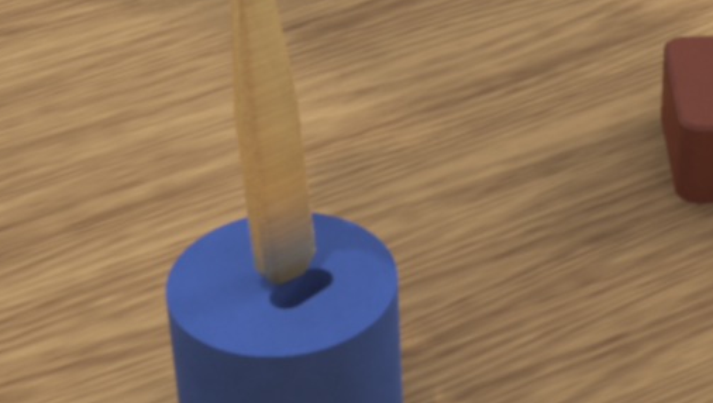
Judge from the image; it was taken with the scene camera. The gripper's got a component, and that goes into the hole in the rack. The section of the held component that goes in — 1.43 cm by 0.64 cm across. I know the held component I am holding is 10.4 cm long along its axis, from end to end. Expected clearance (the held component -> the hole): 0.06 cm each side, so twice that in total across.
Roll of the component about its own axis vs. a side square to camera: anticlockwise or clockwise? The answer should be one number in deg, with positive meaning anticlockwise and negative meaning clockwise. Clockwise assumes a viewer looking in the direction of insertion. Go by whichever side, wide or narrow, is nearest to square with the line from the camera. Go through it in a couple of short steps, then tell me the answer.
Across its leading end, its midline runs from (270, 282) to (303, 267)
Square to the camera, that would run from (266, 278) to (307, 272)
So it's rolled about 32° anticlockwise
So: 32
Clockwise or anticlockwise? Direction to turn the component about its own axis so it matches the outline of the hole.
anticlockwise
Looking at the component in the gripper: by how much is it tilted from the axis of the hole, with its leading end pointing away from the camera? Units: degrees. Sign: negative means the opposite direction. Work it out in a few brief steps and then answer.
Leading end at (287, 275)
50 mm back along its center line: (259, 57)
If it were straight, that would be at (271, 75)
The difference has a component of 21.6 px further from the camera
At about 2.7 px/mm, that's 21.6 / 2.7 = 8.0 mm
Its back end leans asin(8.0 / 50) = 9° that way, so its leading end points nearer to the camera
So: -9
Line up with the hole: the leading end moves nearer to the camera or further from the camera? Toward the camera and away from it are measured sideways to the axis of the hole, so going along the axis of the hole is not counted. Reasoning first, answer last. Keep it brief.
Leading end at (287, 275), hole at (301, 288)
Gap along the axis ≈ 0.6 mm
Pushed straight in, it lands at (287, 277)
Its miss has a component of 12.1 px further from the camera
Scale that way ≈ 2.99 px/mm
Offset = 12.1 / 2.99 = 4.0 mm
So: nearer
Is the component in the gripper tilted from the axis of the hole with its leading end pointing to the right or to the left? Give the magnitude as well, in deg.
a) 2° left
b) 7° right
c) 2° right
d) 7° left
c
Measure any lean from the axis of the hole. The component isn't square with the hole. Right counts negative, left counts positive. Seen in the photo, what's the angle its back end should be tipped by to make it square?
-2°
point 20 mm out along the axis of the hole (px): (295, 211)
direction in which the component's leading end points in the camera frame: [0.06, 0.91, 0.40]
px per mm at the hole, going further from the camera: 3.0
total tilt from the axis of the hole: 10°
